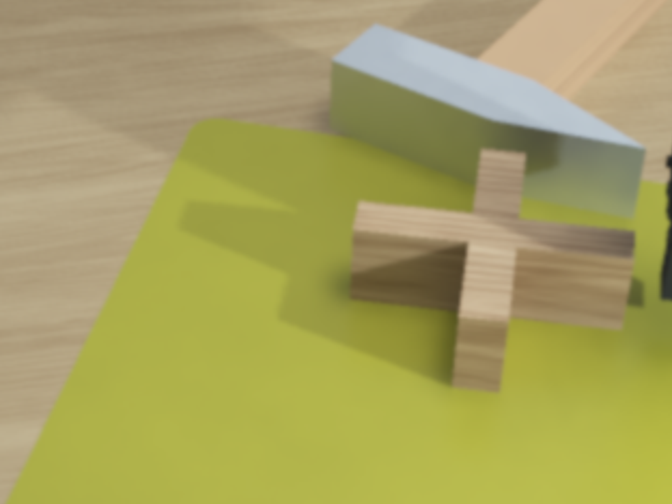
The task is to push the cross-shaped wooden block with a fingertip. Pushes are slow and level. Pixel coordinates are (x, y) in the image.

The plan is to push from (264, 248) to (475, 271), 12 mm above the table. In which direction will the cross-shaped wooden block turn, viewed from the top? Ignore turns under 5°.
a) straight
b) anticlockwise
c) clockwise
a
